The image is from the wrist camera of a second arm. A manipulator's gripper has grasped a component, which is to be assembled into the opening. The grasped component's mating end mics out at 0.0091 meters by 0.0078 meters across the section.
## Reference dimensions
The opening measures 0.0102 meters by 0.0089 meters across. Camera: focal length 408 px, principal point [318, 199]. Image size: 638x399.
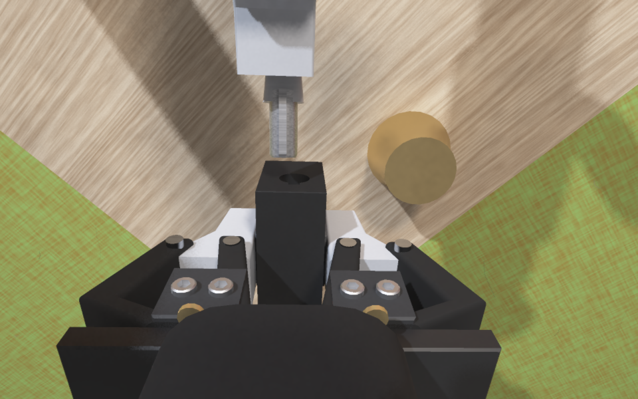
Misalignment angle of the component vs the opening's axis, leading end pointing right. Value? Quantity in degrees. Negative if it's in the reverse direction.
0
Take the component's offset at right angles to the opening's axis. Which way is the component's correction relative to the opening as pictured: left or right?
Right
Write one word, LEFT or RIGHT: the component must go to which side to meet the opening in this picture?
RIGHT
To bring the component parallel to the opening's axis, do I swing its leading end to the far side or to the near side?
Far side
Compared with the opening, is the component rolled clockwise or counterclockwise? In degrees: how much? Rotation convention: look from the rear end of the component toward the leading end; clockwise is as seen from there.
0°
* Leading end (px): [283, 157]
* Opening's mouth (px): [294, 178]
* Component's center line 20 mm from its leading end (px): [283, 83]
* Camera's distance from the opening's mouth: 11.9 cm
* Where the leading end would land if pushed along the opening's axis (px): [283, 180]
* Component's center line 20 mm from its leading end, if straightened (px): [283, 83]
